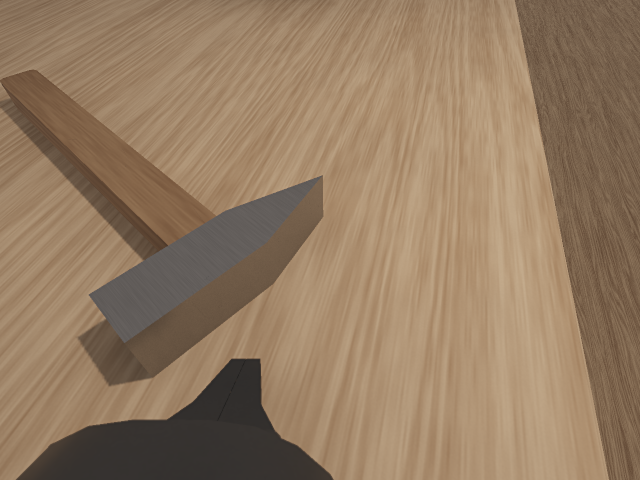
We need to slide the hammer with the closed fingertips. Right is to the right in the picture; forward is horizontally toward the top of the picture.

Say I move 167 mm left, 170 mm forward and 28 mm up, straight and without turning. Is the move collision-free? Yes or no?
No

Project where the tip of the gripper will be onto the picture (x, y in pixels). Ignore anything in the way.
(0, 85)

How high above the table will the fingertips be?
37 mm

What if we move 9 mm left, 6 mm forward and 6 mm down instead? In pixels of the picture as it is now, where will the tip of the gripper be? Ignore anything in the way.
(227, 369)

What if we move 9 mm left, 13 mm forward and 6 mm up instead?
(223, 335)
